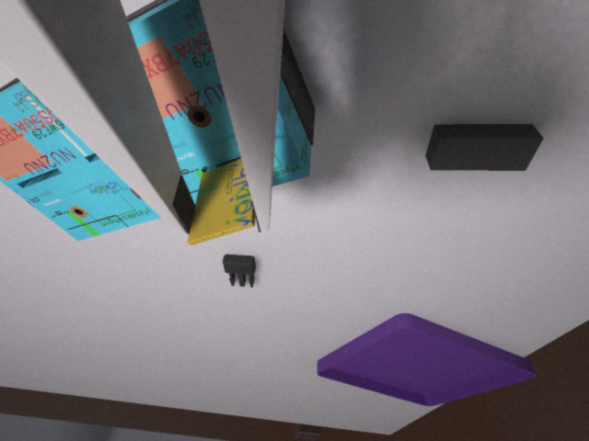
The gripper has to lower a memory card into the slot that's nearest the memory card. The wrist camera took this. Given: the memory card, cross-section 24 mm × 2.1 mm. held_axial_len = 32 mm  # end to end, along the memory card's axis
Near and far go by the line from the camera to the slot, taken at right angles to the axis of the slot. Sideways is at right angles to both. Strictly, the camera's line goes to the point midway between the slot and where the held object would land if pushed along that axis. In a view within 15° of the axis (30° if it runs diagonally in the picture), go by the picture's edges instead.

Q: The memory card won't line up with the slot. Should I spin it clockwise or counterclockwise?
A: Spin it 2° clockwise.

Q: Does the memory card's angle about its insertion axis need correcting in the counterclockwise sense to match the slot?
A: No.

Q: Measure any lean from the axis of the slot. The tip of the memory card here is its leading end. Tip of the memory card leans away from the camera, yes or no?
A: No

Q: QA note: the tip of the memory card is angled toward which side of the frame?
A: Left

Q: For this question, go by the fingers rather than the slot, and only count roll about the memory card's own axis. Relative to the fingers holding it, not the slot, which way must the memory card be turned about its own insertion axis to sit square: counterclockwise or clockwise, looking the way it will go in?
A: Clockwise

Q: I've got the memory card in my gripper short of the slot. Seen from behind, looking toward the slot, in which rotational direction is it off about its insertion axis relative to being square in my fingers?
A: Counter-clockwise
